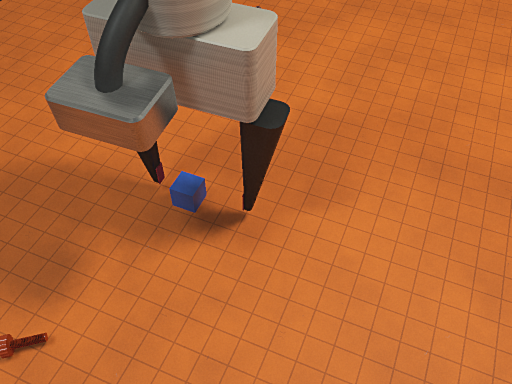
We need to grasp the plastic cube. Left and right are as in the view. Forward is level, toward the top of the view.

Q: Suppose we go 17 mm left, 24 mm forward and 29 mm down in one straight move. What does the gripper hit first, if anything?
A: The table
